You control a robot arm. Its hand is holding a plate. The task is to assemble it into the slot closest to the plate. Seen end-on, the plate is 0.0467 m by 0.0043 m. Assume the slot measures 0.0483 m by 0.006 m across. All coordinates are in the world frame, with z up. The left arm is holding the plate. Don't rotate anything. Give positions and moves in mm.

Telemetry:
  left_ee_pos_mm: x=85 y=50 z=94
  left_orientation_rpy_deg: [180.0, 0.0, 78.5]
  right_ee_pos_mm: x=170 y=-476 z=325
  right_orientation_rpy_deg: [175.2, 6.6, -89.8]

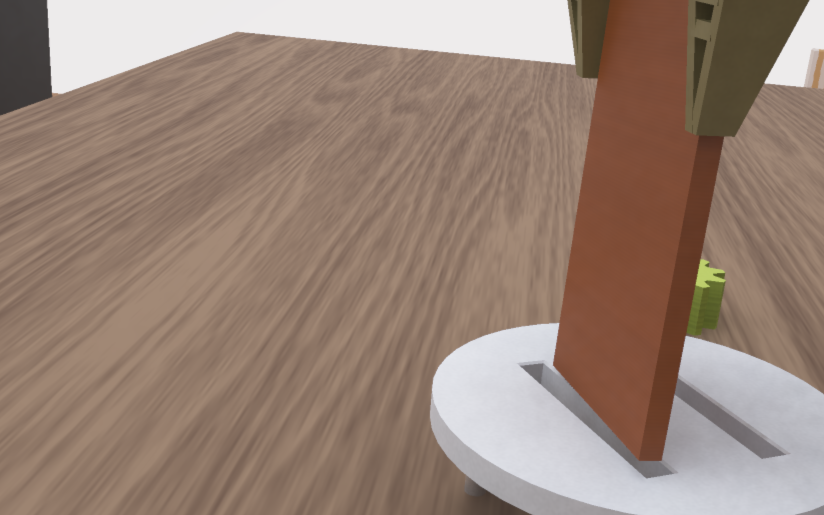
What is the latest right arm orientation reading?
[175.2, 6.6, -89.8]
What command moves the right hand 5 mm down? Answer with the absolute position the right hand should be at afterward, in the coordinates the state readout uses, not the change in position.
x=170 y=-476 z=320
